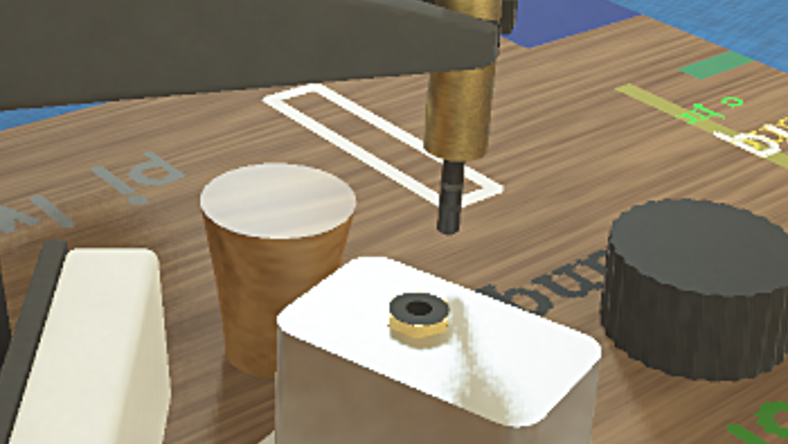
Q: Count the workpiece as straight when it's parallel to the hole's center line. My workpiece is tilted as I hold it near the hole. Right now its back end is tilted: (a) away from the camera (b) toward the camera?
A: a
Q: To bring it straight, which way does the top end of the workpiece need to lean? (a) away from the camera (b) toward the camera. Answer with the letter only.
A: b
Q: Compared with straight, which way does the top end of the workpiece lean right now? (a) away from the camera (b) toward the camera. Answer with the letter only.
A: a
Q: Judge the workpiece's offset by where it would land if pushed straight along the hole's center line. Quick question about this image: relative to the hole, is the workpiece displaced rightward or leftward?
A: It's displaced rightward.
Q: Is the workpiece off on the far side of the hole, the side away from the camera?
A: Yes
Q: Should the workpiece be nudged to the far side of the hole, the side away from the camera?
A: No
